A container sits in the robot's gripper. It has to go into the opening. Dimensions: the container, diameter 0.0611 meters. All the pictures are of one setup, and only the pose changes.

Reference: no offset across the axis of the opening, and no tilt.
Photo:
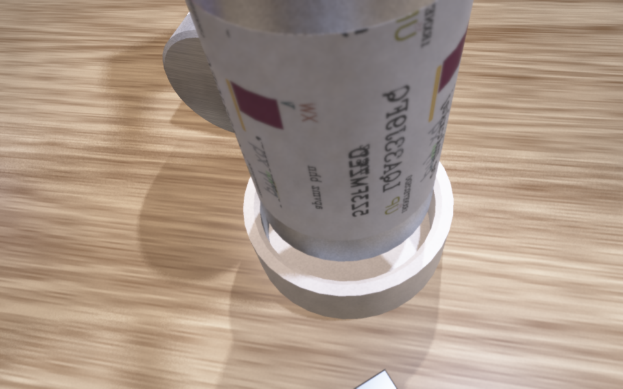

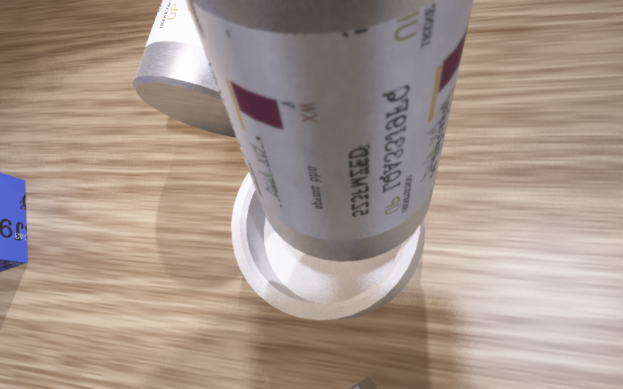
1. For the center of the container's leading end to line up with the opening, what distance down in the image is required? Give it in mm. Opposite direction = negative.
7.9
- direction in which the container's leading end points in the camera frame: [0.10, 0.54, 0.84]

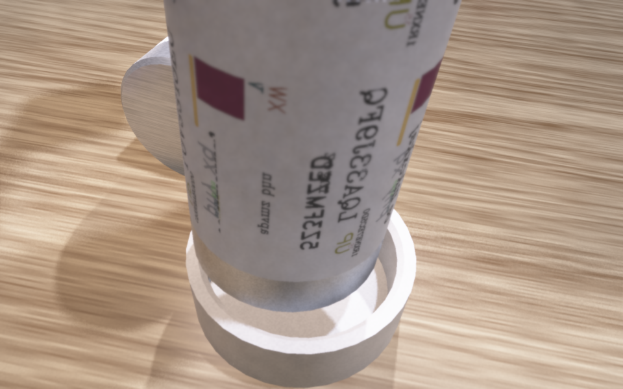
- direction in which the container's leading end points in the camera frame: [-0.10, 0.71, 0.70]

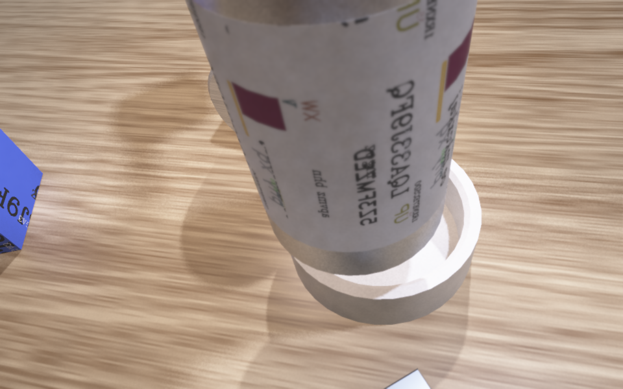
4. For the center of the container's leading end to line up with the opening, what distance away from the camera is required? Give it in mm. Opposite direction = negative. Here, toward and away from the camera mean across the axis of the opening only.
9.5
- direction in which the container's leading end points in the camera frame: [0.14, 0.59, 0.79]

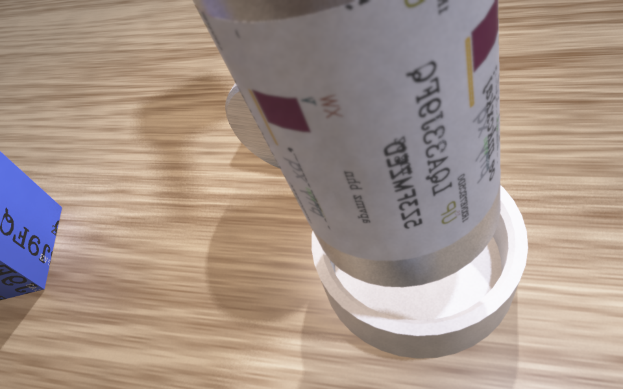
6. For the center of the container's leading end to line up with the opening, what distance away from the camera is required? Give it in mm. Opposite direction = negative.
2.3
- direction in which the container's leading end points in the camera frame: [0.30, 0.63, 0.72]

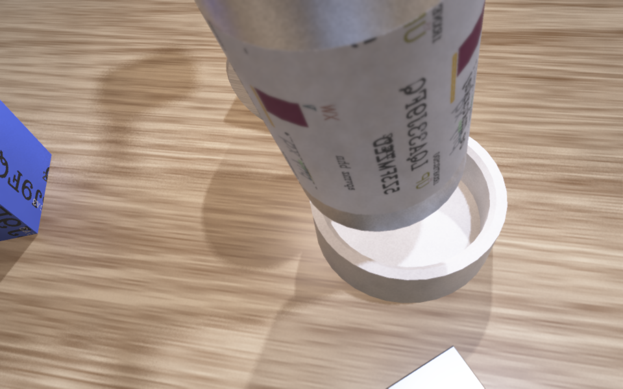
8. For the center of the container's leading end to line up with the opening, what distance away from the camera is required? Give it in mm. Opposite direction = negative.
-0.1
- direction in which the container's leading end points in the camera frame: [0.23, 0.42, 0.88]

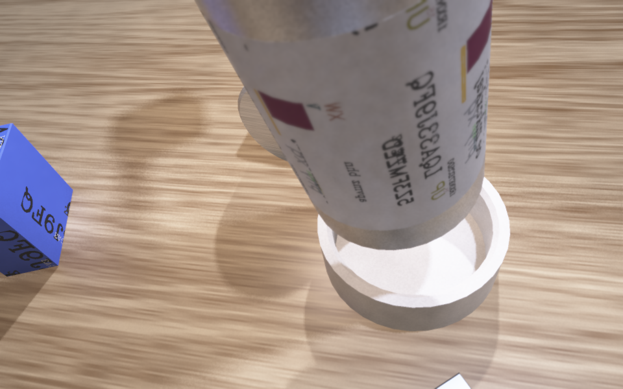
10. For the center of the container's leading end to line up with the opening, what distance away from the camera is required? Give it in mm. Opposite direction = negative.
2.7
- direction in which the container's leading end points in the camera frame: [0.28, 0.50, 0.82]

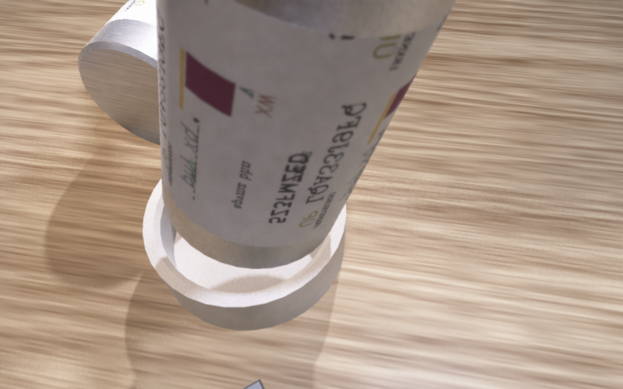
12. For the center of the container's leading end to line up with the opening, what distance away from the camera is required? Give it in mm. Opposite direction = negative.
4.1
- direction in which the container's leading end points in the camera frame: [-0.24, 0.56, 0.80]
